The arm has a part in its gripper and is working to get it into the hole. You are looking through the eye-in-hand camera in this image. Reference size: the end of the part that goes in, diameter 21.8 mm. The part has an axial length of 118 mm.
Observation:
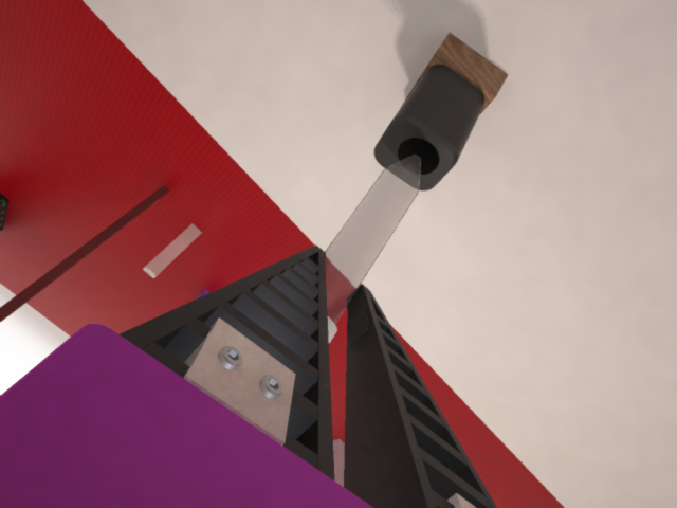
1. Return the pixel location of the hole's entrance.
(418, 156)
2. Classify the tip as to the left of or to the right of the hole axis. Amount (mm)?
left, 0.3 mm
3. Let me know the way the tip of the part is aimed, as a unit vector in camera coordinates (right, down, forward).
[0.52, -0.74, 0.42]
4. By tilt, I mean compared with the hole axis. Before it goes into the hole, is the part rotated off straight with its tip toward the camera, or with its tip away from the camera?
It's rotated with its tip toward the camera.
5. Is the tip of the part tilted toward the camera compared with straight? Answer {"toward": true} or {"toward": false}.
{"toward": true}
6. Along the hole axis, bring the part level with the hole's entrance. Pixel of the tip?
(417, 156)
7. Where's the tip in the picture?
(416, 158)
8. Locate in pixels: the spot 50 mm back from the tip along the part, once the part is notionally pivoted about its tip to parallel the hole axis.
(380, 220)
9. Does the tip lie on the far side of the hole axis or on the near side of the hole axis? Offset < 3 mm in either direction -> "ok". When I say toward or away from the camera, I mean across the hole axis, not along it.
ok
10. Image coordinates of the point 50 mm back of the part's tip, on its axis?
(371, 225)
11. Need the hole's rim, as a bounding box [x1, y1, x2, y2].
[397, 137, 439, 174]
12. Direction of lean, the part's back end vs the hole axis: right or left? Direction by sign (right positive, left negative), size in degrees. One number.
-3
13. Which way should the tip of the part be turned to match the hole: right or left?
Left
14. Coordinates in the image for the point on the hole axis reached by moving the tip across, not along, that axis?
(416, 159)
